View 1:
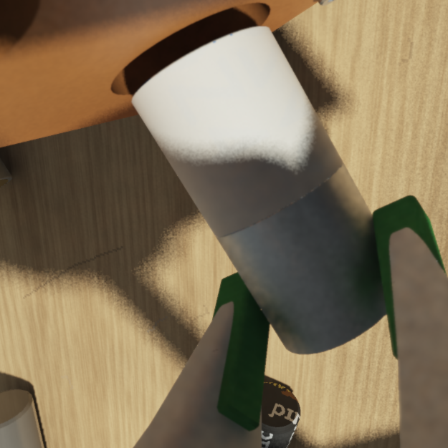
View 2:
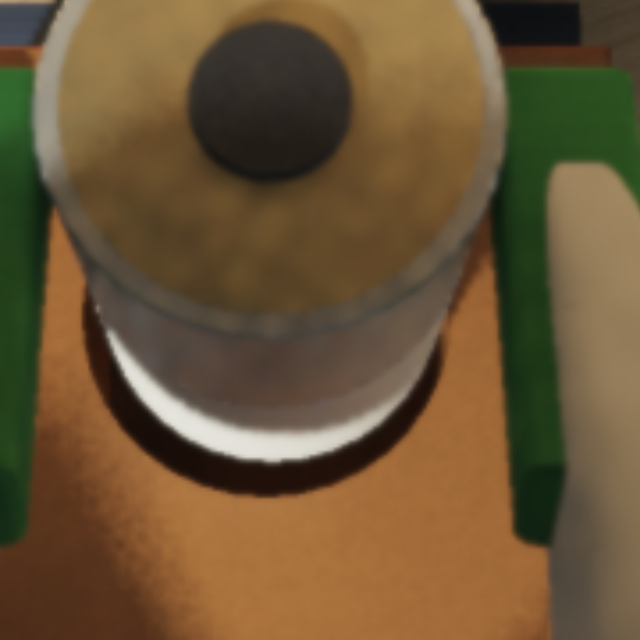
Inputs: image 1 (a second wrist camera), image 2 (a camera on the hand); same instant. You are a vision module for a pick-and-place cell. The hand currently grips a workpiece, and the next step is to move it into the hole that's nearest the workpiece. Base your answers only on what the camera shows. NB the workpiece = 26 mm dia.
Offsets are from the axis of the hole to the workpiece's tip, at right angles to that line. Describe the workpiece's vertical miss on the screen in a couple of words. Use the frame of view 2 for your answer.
Too far up
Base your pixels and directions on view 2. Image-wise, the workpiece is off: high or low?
High
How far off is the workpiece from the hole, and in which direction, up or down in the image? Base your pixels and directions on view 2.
1.0 mm up
